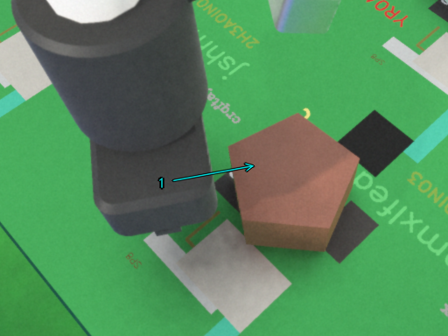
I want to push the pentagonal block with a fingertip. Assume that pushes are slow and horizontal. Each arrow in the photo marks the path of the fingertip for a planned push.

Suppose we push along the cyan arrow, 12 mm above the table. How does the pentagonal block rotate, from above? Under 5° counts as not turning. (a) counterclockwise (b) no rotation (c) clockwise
c
